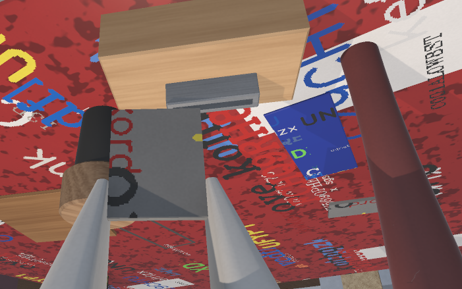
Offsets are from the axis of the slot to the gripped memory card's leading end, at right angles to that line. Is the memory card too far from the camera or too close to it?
Too close to the camera, by 14.2 mm.
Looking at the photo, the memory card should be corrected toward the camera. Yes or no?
No
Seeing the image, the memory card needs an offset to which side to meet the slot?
The right
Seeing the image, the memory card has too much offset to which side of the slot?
The left
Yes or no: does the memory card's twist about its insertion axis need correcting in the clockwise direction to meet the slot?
No
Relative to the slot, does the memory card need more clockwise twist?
No.
